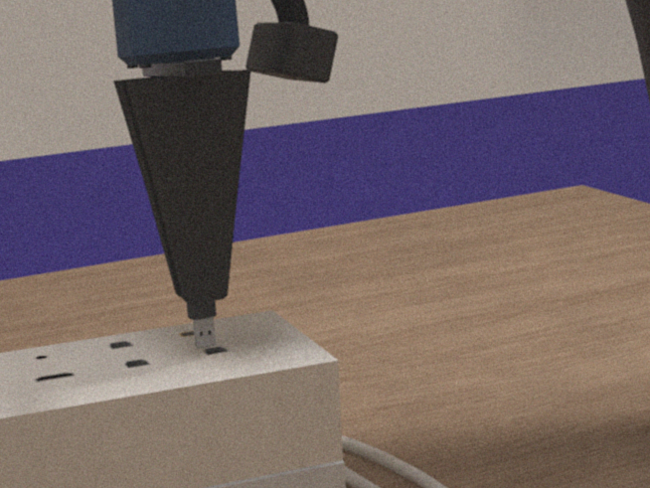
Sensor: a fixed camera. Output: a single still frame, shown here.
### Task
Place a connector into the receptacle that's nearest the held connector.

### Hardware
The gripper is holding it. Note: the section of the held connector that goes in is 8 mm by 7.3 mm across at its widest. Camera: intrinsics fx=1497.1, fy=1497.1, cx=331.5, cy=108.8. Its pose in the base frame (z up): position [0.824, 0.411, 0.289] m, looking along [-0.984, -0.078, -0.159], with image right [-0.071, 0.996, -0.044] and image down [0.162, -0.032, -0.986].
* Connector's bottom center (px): (204, 345)
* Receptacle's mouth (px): (215, 350)
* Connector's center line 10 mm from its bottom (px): (202, 321)
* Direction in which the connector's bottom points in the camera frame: [0.09, 0.99, 0.05]
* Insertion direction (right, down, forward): [0.04, 0.99, 0.16]
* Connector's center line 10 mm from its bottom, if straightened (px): (203, 322)
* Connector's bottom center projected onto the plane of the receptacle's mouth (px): (205, 350)
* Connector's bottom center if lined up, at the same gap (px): (215, 345)
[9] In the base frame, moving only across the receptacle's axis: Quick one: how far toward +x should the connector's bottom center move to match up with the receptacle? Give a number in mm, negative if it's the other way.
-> 0.1
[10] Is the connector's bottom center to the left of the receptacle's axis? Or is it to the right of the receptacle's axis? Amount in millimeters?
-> 4.1 mm left
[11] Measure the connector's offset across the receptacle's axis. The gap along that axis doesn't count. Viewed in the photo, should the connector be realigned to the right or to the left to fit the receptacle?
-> Right
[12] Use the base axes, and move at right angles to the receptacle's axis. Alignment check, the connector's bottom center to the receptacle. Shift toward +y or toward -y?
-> +y
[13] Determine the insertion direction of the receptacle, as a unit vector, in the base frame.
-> [0.00, 0.00, -1.00]
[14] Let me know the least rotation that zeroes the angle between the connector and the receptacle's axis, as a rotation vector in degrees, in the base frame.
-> [-3, 6, 0]
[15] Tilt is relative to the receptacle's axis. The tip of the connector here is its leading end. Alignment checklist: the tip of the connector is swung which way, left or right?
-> right
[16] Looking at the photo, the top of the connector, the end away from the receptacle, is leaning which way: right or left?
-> left
